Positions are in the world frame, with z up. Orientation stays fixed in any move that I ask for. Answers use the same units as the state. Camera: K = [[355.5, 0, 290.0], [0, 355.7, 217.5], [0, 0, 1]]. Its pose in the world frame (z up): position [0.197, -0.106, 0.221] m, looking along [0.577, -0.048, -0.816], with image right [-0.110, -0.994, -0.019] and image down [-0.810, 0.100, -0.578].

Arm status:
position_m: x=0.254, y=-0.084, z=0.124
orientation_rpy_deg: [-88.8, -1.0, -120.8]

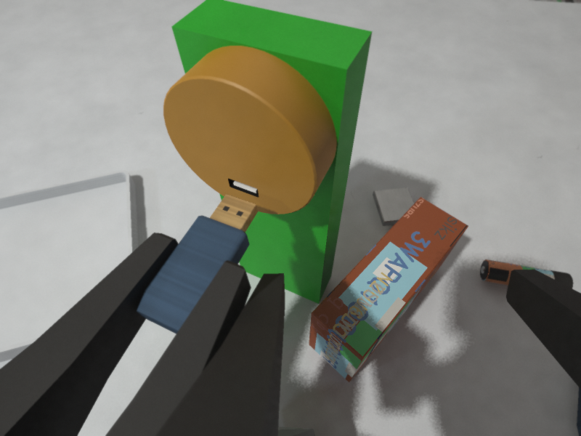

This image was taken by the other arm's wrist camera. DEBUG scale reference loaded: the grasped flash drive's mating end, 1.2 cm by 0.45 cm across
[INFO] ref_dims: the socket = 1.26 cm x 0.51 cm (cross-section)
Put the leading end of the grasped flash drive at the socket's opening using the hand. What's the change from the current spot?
x=0.009, y=0.000, z=-0.003
